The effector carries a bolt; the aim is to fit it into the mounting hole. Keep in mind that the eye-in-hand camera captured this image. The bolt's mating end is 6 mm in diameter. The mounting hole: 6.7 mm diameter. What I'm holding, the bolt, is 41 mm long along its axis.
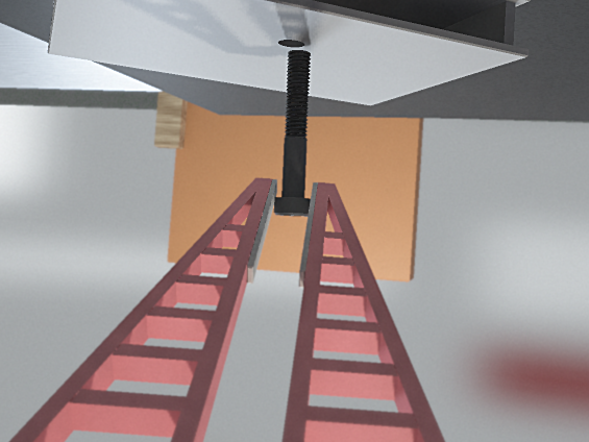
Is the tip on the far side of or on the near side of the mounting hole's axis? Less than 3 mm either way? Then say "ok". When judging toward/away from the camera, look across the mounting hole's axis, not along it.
ok
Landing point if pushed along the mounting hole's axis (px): (299, 45)
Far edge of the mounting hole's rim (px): (291, 47)
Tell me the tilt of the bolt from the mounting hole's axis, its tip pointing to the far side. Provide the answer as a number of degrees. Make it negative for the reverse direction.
0
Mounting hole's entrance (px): (291, 43)
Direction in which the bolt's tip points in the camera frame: [0.04, -1.00, 0.05]
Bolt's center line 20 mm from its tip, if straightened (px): (293, 131)
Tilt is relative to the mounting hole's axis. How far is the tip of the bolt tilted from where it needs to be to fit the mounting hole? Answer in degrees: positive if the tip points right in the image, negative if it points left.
-2°
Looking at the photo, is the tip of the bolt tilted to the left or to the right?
To the left.
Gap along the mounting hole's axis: 2 mm
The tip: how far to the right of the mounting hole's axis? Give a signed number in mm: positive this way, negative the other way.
2
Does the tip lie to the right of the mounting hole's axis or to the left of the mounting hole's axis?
Right
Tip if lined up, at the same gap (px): (290, 50)
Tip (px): (299, 52)
